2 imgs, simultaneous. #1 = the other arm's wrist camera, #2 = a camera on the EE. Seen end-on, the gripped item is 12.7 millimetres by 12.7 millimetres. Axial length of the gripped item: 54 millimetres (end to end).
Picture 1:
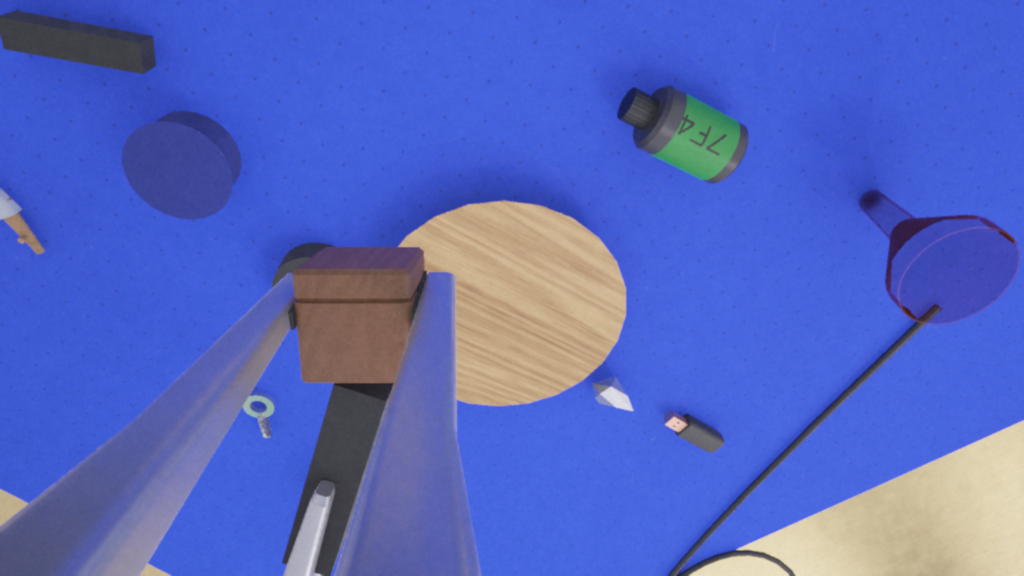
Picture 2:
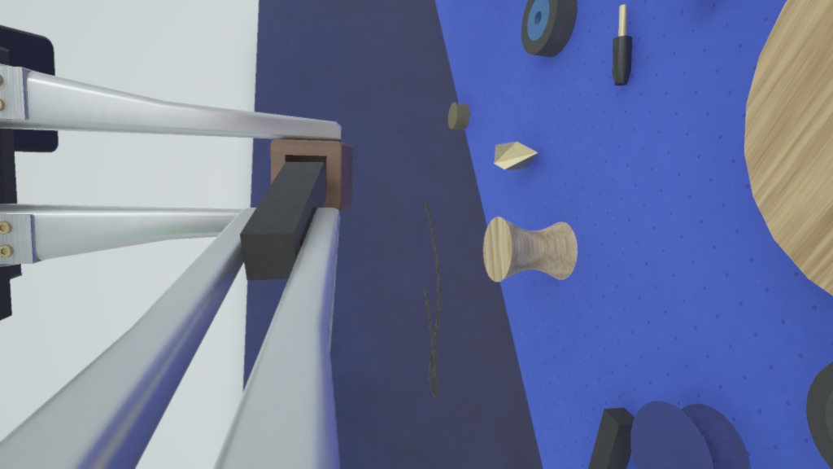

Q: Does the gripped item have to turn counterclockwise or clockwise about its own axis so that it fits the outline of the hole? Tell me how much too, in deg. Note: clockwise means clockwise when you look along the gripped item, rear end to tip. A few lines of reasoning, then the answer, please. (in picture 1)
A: Across its tip, its midline runs from [341, 372] to [392, 388]
Matched to the hole, that would run from [340, 372] to [392, 388]
So it's rolled about 1° counterclockwise
Answer: Clockwise, 1°

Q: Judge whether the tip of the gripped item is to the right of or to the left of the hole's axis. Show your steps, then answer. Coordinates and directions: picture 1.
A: Tip at [366, 380], hole at [368, 362]
Gap along the axis ≈ 5.2 mm
Pushed straight in, it lands at [365, 360]
Its miss has a component of 3.3 px left
Scale that way ≈ 4.35 px/mm
Offset = 3.3 / 4.35 = 0.8 mm
Answer: Left

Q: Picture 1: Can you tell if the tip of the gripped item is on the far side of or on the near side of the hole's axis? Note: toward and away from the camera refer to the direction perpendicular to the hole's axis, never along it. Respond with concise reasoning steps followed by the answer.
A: Picture 1: tip at [366, 380], hole at [368, 362]
Picture 2: tip at [306, 180], hole at [305, 176]
Let g be the gap along the axis, d the offset away from picture 1's camera, and s the offset to the right in picture 1
s ≈ -0.8 mm
In picture 1 it looks 4.3 mm out along the axis: 0.93 g - 0.36 d = 4.3
In picture 2 it looks 0.0 mm out along the axis: 0.24 g - 0.92 d - 0.31 s = 0.0
Solving: g = 5.3 mm, d = 1.6 mm
Answer: Far side

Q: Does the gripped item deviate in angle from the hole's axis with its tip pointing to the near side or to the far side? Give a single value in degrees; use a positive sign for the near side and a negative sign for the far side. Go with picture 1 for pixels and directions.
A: 8

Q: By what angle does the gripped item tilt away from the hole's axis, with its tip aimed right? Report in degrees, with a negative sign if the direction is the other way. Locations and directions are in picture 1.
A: 18

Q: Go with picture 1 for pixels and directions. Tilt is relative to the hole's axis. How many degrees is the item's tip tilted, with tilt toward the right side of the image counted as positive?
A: 18°

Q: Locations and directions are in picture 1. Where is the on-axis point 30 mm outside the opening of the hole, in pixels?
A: [375, 476]

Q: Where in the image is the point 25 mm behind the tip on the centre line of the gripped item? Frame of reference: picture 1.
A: [340, 465]

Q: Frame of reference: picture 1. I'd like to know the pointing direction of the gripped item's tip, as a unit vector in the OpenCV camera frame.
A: [0.33, -0.89, -0.30]

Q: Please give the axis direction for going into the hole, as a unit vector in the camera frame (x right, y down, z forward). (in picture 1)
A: [0.00, -0.97, -0.26]

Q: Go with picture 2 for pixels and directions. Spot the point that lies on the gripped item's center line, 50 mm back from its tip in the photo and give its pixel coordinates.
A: [272, 250]

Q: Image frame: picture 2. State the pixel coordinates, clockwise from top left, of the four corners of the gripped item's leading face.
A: [285, 162], [323, 162], [326, 197], [289, 197]

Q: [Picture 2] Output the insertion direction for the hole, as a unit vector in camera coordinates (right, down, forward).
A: [0.04, -0.12, 0.99]

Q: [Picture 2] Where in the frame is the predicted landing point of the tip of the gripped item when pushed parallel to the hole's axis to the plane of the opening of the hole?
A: [309, 179]
